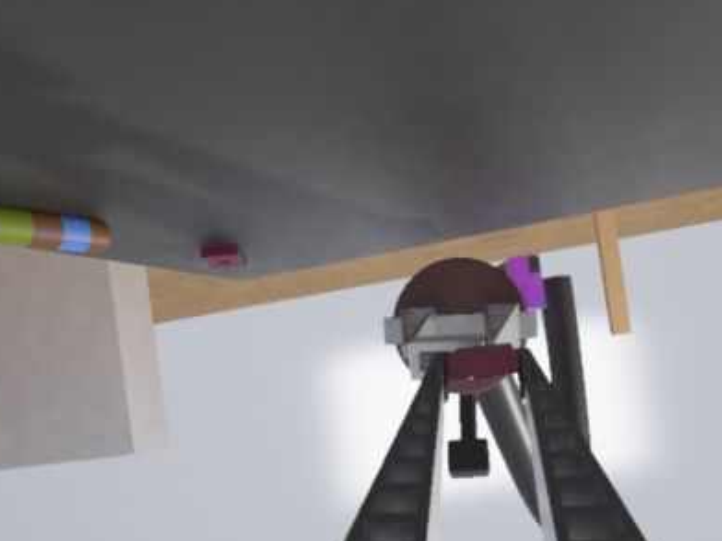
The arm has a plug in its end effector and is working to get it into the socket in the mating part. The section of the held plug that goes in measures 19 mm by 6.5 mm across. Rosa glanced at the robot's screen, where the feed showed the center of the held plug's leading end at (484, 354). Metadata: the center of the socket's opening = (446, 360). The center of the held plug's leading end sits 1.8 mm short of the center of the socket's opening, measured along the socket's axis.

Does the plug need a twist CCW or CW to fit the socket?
It needs a 4° twist CW.

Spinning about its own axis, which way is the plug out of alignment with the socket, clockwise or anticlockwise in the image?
It's out anticlockwise.

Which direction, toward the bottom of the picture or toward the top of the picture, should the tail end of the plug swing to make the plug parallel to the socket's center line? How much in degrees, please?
Down, 1 degree

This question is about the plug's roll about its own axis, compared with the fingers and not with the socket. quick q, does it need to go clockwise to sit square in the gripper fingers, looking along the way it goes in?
yes

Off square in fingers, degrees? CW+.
-4°

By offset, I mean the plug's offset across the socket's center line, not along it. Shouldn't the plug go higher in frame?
No

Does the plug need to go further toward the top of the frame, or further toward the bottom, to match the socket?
Further toward the bottom

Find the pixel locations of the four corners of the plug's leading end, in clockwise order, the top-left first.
(455, 348), (511, 342), (513, 361), (457, 367)

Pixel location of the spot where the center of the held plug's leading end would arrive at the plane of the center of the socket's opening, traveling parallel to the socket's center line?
(484, 354)

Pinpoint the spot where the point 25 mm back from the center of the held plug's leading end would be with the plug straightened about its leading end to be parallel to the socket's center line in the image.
(484, 365)
